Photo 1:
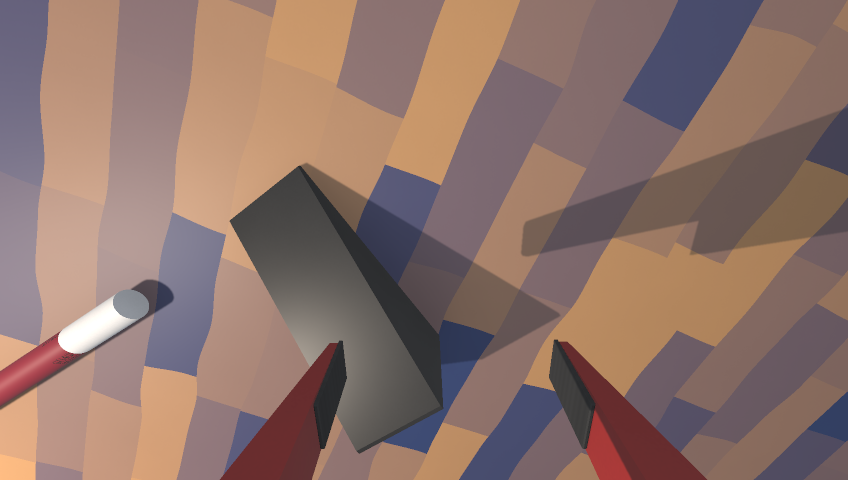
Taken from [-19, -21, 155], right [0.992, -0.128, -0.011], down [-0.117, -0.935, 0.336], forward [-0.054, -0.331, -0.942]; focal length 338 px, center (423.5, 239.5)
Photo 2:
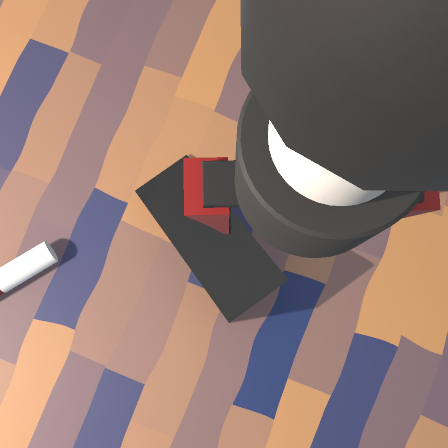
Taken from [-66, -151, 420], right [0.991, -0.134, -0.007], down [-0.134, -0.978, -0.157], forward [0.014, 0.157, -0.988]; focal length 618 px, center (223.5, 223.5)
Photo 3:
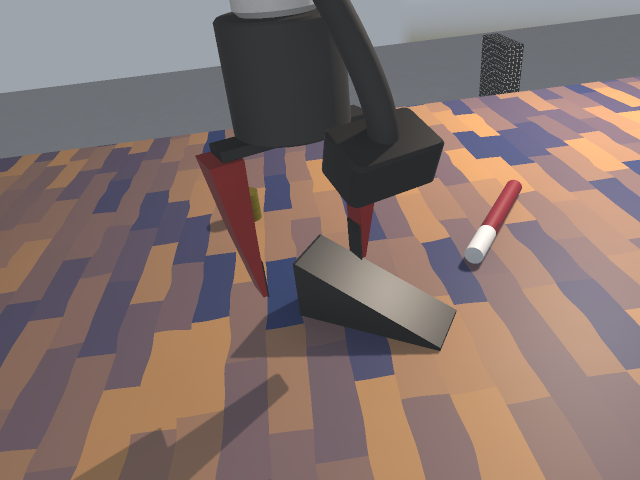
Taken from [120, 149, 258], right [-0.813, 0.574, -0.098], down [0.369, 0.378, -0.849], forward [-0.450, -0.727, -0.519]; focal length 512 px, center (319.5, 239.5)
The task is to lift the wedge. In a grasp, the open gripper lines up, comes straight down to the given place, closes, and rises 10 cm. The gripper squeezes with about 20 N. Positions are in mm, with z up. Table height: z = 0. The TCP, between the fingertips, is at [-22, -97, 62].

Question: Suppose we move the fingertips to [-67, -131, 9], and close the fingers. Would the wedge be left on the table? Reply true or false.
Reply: true
